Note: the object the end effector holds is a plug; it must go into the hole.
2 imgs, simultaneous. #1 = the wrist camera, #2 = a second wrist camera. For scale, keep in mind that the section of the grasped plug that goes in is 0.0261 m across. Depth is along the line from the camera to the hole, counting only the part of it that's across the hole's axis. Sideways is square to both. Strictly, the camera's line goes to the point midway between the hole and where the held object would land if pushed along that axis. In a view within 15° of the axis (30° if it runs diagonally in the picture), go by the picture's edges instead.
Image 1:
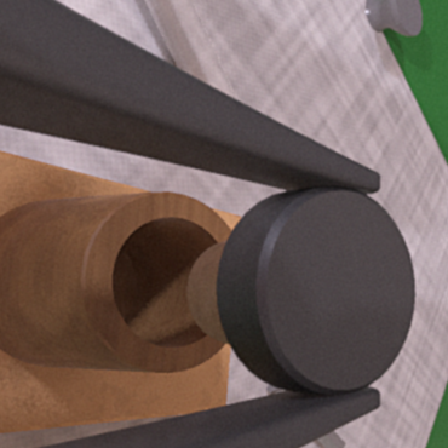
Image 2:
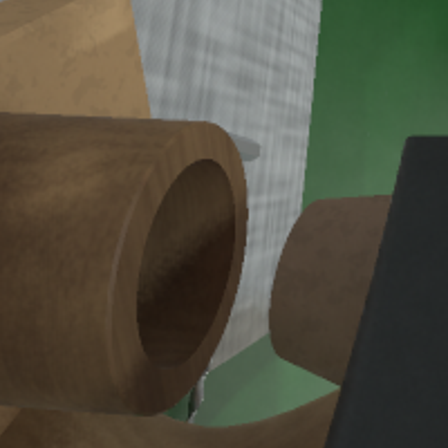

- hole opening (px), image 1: (177, 282)
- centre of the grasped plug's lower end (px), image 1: (237, 292)
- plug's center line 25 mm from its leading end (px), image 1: (331, 290)
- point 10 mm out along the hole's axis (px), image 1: (215, 282)
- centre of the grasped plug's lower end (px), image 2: (307, 276)
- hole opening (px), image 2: (193, 259)
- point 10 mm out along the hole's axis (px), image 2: (265, 263)
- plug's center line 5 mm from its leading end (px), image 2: (341, 282)
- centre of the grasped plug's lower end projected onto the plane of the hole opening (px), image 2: (196, 269)
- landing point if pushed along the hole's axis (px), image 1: (178, 292)
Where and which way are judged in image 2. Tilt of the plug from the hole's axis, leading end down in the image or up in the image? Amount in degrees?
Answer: up, 5.5°
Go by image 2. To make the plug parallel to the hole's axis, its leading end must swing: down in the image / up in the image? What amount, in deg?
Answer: down, 5.5°
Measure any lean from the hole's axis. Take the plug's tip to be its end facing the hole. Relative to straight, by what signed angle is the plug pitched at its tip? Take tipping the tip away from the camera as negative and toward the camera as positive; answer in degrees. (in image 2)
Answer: -5.9°
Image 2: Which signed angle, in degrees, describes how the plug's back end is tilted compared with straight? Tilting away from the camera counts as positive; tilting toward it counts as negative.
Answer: -5.9°
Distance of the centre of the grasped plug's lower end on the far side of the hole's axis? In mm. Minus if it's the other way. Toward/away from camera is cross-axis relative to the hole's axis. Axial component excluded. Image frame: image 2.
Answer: 1.6
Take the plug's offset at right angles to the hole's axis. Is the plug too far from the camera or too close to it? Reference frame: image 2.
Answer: Too far from the camera, by 1.6 mm.
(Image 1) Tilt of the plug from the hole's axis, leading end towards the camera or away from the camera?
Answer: away
